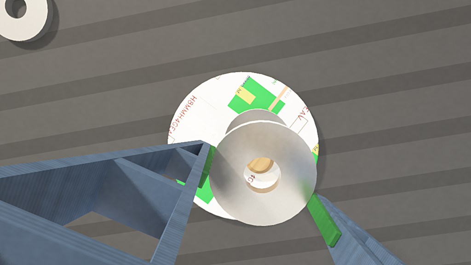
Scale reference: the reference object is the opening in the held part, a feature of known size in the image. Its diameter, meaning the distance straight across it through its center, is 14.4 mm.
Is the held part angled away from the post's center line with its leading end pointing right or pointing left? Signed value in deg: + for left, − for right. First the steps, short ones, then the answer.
Leading end at [261, 171]
10 mm back along its center line: [262, 179]
If it were straight, that would be at [262, 178]
The difference has a component of 0.4 px right
At about 2.72 px/mm, that's 0.4 / 2.72 = 0.1 mm
Its back end leans asin(0.1 / 10) = 1° that way, so its leading end points left
Answer: 1

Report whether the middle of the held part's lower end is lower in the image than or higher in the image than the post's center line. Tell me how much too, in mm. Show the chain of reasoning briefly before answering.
Leading end at [261, 171], post at [259, 160]
Gap along the axis ≈ 17.2 mm
Pushed straight on, it lands at [260, 160]
Its miss has a component of 0.1 px down in the image
Scale that way ≈ 2.1 px/mm
Offset = 0.1 / 2.1 = 0.0 mm
Answer: 0.0 mm

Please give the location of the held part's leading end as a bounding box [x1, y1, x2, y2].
[210, 120, 313, 219]

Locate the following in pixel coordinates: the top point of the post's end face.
[259, 150]

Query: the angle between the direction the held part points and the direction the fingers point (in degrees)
3

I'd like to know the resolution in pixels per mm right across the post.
2.2

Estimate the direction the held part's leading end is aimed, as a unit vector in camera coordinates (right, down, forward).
[0.04, -0.17, 0.99]

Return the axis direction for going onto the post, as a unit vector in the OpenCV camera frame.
[0.05, -0.15, 0.99]

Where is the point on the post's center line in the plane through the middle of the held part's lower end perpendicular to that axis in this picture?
[260, 171]
